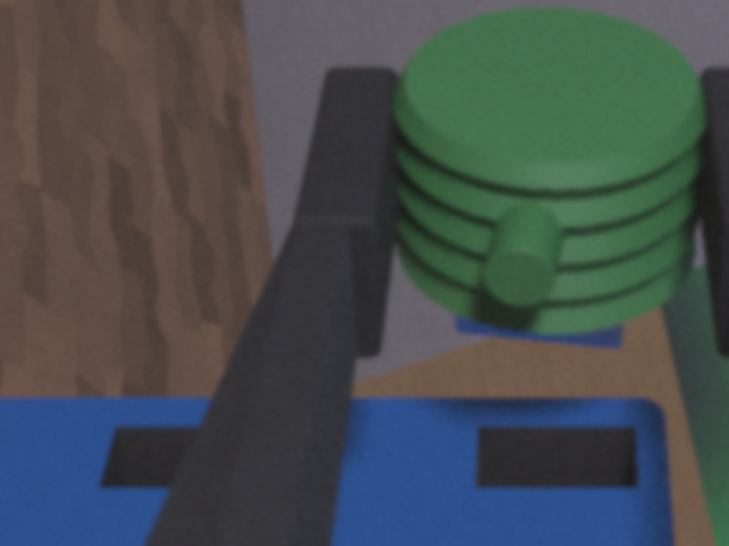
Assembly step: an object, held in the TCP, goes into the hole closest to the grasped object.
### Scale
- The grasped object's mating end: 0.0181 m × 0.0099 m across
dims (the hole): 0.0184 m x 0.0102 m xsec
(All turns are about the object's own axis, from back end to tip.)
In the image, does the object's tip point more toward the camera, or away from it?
away

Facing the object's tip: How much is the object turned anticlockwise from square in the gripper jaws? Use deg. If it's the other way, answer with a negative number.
7
